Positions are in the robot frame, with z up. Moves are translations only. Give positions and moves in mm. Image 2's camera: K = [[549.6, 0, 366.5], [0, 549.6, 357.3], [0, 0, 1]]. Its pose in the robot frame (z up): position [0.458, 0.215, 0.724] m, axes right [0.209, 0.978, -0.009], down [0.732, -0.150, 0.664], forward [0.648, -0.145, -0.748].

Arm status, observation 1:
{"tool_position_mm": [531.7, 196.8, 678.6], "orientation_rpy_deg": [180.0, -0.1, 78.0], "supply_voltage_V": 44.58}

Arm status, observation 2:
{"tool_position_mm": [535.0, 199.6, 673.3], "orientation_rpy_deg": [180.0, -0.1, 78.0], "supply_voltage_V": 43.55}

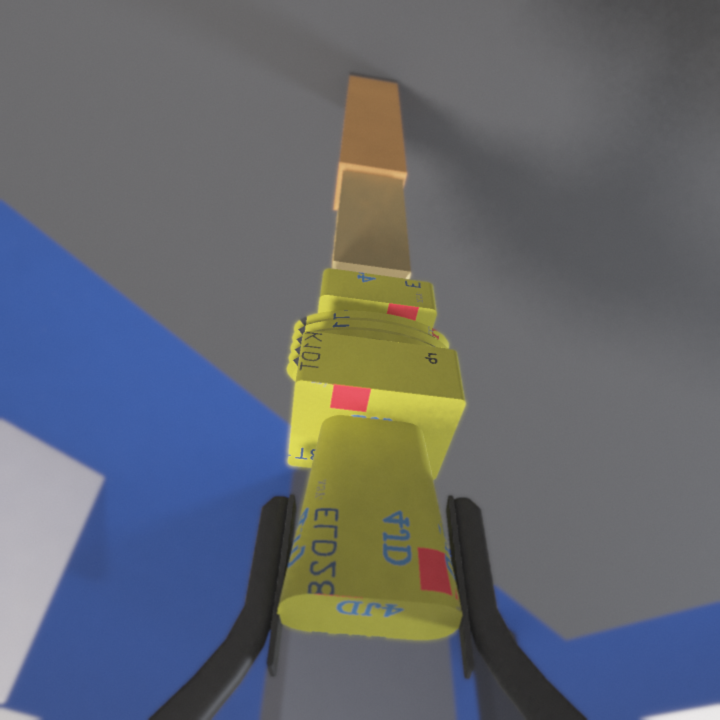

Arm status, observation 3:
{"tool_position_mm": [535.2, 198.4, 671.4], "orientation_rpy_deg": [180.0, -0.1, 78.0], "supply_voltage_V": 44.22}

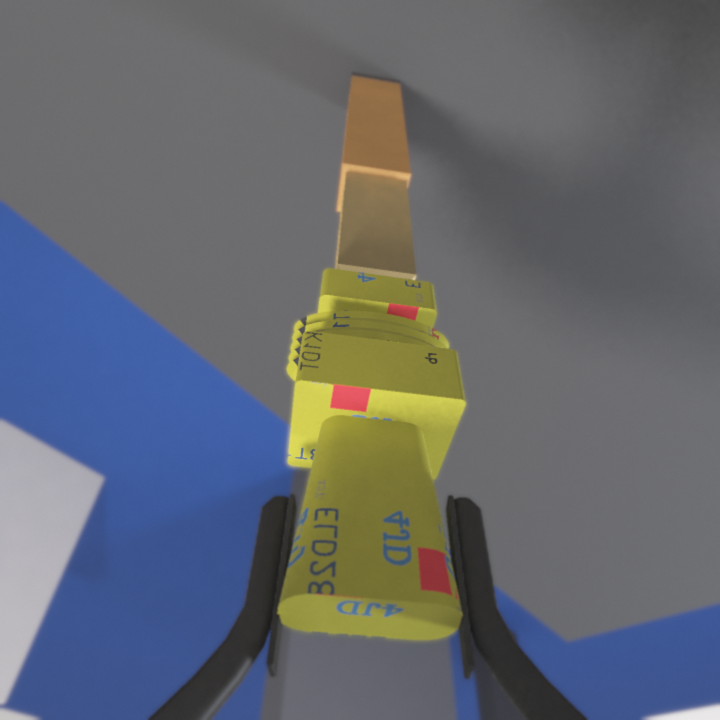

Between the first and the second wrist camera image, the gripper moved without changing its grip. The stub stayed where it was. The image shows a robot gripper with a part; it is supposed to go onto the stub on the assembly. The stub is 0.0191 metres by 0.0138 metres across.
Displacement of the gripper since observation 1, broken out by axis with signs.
[3.5, 1.6, -7.2]
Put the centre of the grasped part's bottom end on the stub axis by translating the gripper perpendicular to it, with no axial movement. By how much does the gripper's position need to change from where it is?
[0.0, 0.0, 0.0]
